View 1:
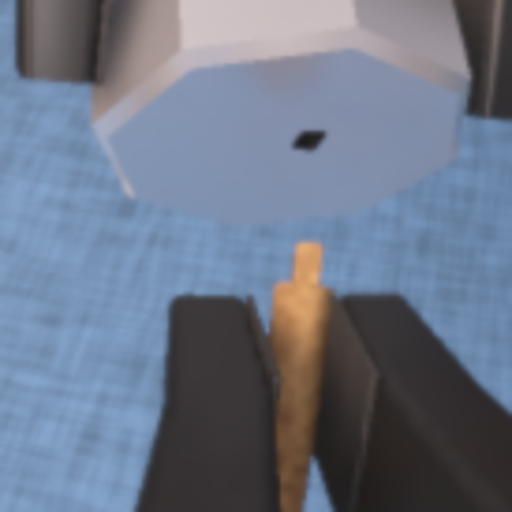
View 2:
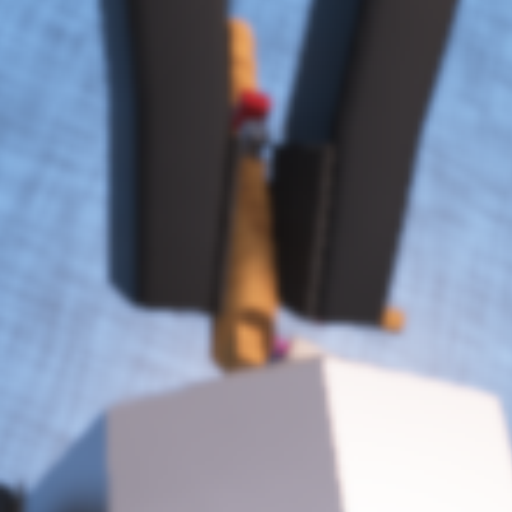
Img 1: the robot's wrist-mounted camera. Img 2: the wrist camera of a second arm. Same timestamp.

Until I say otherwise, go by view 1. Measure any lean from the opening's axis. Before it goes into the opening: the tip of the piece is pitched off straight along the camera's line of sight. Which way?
Toward the lens
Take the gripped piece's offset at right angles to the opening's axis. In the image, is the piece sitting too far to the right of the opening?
No
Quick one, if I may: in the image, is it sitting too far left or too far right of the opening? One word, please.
left
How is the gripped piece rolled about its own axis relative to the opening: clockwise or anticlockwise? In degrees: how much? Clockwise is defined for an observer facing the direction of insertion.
Hard to tell from this view: probably between 3 deg anticlockwise and 38 deg anticlockwise. I'd look again from closer, or from another side.
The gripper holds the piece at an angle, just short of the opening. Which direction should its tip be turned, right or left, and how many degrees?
Left, 12 degrees
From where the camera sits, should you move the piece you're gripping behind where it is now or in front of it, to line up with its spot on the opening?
In front
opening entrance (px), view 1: [308, 140]
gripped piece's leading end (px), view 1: [309, 245]
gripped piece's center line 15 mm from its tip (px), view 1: [292, 381]
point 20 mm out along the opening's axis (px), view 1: [326, 308]
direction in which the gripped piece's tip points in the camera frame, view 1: [0.16, -0.95, 0.27]
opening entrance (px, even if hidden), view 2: [260, 467]
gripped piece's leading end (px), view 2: [244, 373]
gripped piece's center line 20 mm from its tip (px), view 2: [239, 252]
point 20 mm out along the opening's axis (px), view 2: [238, 286]
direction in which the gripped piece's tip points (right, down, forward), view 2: [-0.12, 0.57, -0.82]
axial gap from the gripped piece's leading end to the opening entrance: 11.7 mm
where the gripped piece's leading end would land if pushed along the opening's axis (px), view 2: [256, 482]
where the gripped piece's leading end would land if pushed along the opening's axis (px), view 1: [299, 152]
